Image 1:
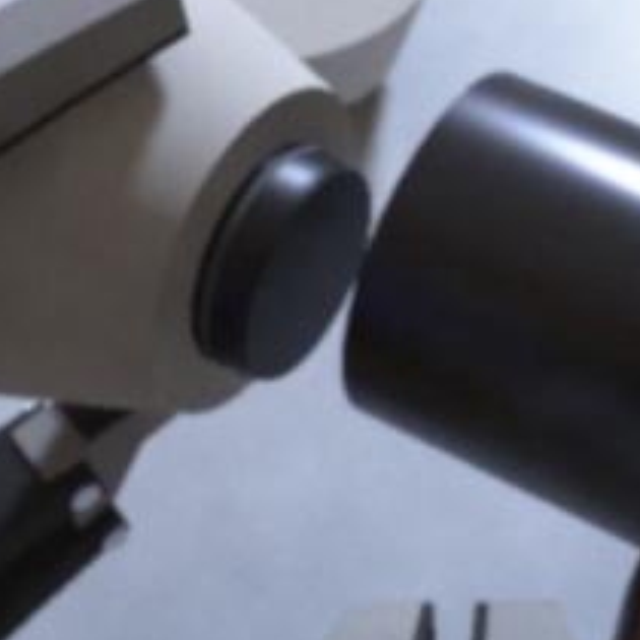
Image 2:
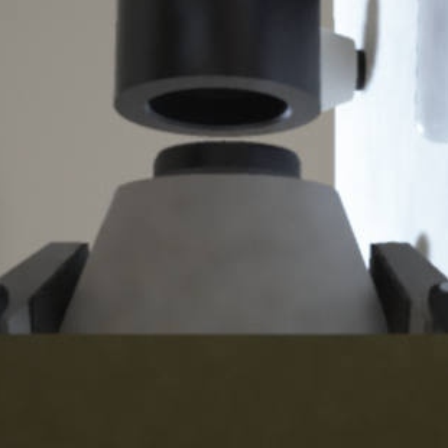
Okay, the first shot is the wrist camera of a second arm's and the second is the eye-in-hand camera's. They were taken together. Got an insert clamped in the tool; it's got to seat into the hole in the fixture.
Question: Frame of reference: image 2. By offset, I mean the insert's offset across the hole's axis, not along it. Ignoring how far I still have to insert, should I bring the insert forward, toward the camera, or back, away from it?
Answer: I should bring it back.
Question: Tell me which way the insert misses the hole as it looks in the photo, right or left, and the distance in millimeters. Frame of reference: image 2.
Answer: Right, 1.9 millimeters
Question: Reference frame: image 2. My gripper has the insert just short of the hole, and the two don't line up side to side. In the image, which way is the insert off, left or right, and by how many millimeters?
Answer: Right, 1.9 mm
